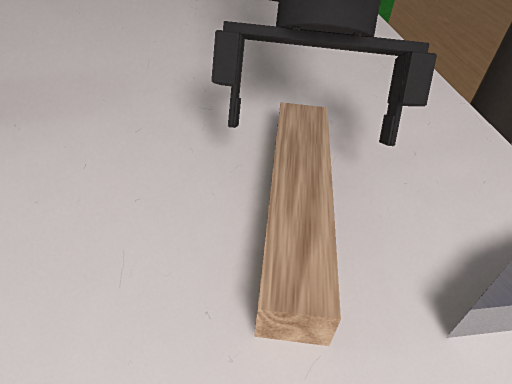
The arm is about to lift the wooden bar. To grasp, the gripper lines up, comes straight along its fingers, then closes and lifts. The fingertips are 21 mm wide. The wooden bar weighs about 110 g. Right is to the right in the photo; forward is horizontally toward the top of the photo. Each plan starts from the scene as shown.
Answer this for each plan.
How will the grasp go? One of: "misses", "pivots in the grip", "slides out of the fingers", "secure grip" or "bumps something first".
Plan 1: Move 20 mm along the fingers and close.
secure grip
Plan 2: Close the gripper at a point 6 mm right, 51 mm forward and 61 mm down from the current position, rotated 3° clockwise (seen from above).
bumps something first
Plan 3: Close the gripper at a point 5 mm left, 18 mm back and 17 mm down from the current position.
secure grip
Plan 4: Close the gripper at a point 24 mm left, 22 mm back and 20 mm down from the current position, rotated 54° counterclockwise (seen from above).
bumps something first
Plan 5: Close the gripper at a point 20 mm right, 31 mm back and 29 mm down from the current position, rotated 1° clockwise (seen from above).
secure grip
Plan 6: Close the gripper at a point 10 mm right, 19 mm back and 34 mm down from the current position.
secure grip
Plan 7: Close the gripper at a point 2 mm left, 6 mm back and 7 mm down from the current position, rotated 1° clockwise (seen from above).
misses
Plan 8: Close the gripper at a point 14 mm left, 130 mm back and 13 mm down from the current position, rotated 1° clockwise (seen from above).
misses
